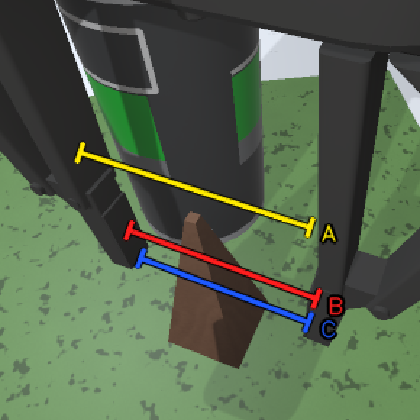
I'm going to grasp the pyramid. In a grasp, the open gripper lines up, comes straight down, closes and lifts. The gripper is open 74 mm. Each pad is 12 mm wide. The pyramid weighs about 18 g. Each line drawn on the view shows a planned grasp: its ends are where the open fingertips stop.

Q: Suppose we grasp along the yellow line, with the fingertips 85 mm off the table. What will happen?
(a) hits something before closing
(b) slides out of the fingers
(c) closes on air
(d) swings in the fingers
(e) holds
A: c
